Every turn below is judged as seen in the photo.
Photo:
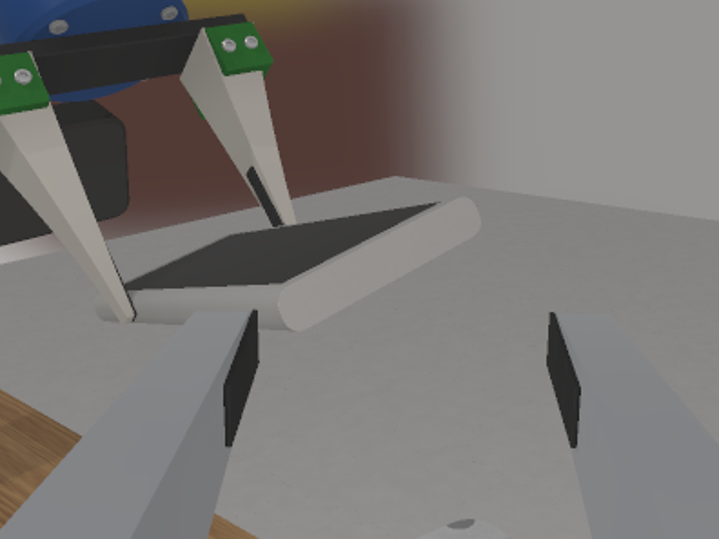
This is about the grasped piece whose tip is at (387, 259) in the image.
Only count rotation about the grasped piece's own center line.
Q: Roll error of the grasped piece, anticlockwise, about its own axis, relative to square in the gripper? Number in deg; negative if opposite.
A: 8
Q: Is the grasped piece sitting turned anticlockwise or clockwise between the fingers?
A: Anticlockwise
